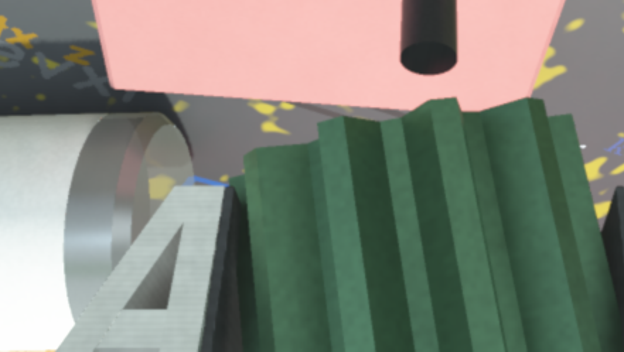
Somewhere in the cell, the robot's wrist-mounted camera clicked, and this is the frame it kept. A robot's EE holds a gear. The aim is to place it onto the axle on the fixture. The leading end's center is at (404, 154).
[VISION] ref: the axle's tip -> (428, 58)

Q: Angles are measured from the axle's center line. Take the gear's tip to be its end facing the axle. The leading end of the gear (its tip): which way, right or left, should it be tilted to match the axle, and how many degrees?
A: Right, 11°
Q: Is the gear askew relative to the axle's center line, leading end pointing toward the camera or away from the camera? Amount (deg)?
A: toward, 16°
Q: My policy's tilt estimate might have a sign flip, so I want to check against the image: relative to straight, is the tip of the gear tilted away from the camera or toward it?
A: The tip is tilted toward the camera.
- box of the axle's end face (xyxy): [399, 41, 457, 75]
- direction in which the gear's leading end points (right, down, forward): [-0.17, -0.89, 0.42]
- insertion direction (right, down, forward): [0.00, -0.75, 0.66]
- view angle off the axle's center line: 54°
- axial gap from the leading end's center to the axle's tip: 10 mm
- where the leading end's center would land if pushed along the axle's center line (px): (406, 63)
